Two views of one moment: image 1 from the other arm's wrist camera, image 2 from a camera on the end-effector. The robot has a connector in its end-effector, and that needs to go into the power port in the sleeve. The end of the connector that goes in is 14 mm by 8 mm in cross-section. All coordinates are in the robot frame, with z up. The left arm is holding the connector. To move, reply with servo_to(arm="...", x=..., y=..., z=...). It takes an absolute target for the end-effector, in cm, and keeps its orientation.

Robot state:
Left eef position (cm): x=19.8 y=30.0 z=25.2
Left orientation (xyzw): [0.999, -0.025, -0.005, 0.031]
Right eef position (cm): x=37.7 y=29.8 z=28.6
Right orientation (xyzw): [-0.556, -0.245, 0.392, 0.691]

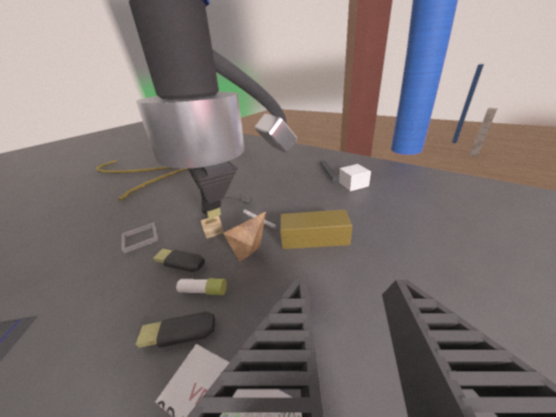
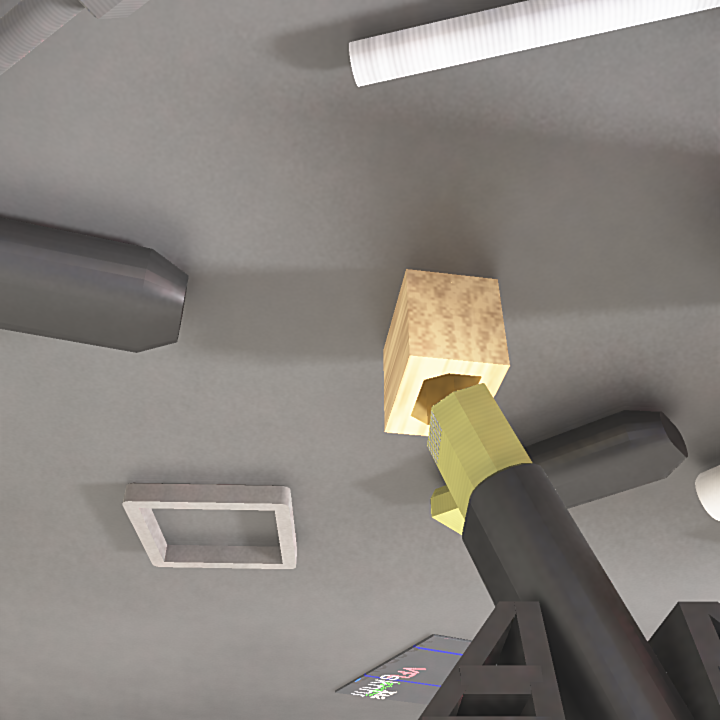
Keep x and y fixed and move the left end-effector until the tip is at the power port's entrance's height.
servo_to(arm="left", x=19.8, y=30.0, z=24.5)
